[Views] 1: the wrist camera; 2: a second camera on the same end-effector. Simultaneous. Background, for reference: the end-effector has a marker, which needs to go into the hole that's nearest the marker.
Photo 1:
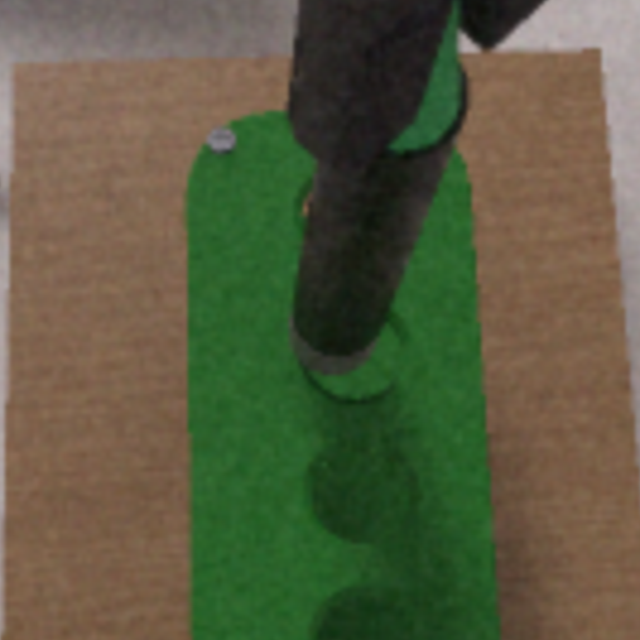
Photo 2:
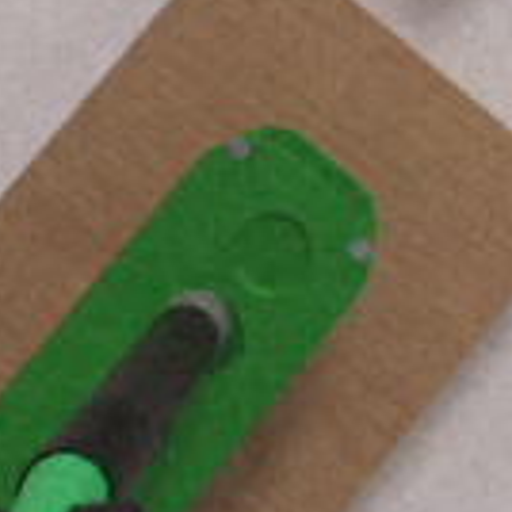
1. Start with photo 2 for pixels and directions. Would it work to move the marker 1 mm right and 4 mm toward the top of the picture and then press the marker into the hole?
Not yet. That move goes the wrong way. Tilt the marker's tail end 2.2 degrees right and 3.4 degrees toward the top of the picture, pivoting on its leading end. Shift the marker 1 mm right and 4 mm toward the bottom of the picture. Then slide it straight in.
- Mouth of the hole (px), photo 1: (354, 350)
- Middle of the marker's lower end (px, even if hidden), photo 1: (332, 333)
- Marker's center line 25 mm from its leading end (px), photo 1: (346, 281)
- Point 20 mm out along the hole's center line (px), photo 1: (366, 301)
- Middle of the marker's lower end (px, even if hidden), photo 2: (197, 321)
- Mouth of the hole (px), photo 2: (202, 340)
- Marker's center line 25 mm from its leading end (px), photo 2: (167, 360)
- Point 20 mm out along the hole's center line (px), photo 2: (184, 366)
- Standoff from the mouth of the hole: 1 mm
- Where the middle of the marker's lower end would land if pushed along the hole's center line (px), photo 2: (197, 320)
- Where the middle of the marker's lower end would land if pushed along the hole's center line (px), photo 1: (332, 335)
